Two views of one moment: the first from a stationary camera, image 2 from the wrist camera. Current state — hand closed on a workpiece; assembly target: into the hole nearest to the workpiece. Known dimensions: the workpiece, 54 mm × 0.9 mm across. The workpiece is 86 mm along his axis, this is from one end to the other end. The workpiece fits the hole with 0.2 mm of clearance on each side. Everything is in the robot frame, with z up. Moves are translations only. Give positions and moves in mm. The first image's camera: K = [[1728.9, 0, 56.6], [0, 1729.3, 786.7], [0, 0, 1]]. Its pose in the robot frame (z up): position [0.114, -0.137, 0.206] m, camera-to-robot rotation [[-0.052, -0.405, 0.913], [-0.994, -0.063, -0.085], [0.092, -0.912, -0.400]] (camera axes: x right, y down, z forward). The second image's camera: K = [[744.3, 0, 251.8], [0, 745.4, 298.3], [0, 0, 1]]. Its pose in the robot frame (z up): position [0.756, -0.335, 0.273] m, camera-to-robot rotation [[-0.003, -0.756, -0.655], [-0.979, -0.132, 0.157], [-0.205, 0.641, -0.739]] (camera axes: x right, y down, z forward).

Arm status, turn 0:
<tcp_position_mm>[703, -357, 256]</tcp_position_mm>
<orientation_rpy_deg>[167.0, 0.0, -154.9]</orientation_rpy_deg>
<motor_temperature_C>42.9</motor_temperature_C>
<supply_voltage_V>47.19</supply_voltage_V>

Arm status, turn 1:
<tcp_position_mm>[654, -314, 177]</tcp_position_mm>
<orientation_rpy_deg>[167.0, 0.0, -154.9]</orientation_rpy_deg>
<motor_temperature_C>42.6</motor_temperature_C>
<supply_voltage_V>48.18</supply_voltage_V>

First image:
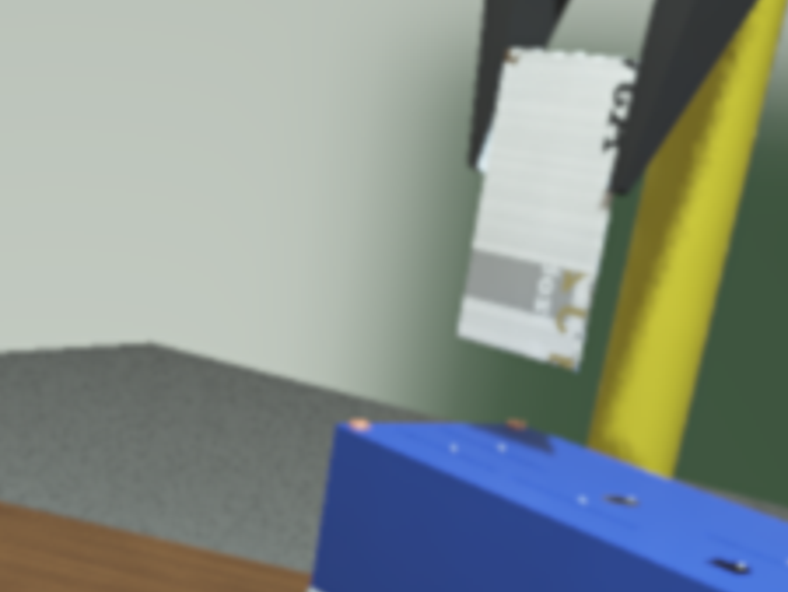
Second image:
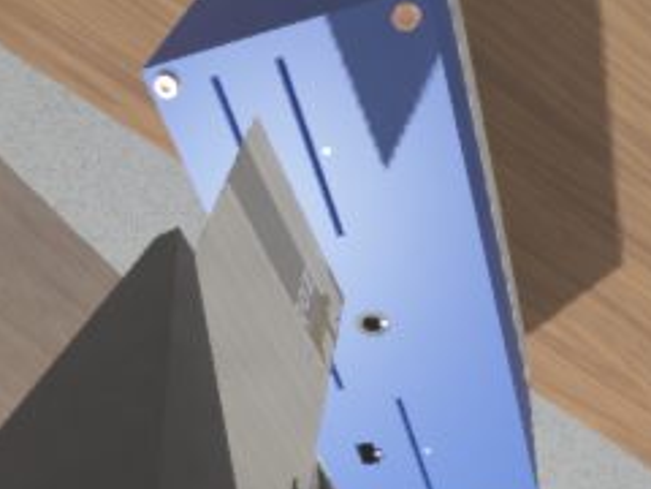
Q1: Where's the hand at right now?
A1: [654, -314, 177]
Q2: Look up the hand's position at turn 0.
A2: [703, -357, 256]
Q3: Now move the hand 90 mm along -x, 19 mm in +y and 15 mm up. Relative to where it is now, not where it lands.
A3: [-90, 19, 15]
